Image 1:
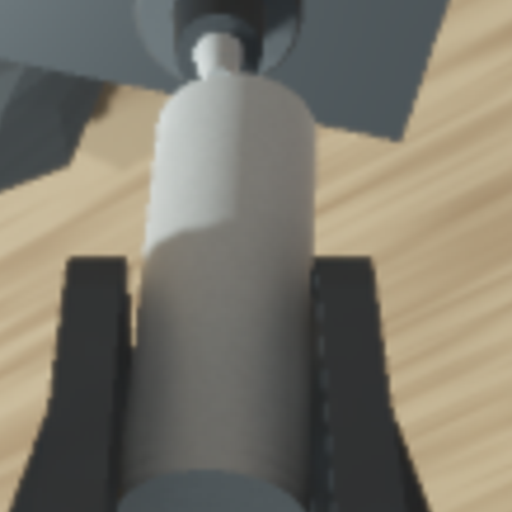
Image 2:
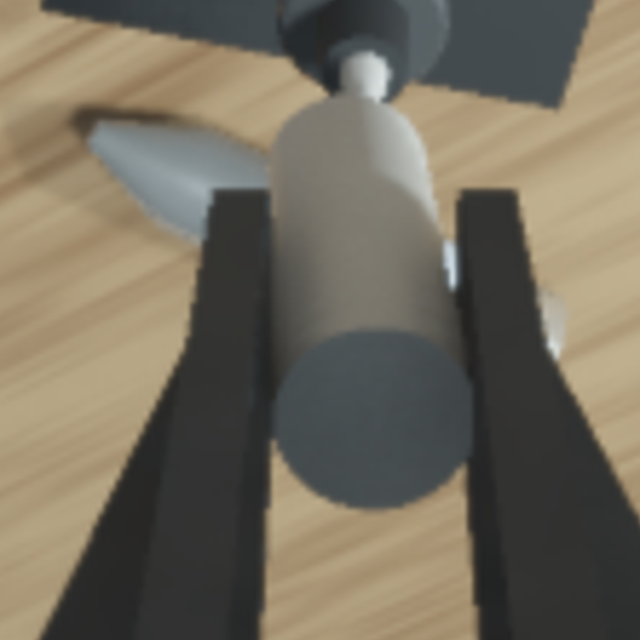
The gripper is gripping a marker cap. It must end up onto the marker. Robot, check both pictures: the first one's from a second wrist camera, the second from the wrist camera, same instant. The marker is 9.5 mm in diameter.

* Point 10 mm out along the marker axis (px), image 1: (218,135)
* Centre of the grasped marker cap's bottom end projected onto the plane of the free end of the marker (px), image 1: (236,82)
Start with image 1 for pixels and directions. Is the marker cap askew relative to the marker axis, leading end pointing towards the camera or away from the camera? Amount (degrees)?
Towards, 11.7 degrees
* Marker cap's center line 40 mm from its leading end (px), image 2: (372,398)
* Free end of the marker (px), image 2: (363,107)
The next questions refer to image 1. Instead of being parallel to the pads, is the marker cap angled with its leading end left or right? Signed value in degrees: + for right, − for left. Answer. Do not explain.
2.9
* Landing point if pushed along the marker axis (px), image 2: (346,107)
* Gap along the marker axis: 10 mm
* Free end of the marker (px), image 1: (218,82)
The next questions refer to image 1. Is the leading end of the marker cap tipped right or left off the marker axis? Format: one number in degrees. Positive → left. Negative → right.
-3.0
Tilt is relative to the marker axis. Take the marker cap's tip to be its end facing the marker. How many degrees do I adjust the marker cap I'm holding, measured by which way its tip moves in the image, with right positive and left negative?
-3.0°
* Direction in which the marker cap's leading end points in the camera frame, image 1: [0.05, -0.71, 0.70]
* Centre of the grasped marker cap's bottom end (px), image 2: (346,167)
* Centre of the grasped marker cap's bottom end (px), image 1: (237,133)
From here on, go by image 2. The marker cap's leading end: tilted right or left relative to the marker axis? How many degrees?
Left, 2.8 degrees
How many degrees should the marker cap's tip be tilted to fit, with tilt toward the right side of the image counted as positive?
2.8°
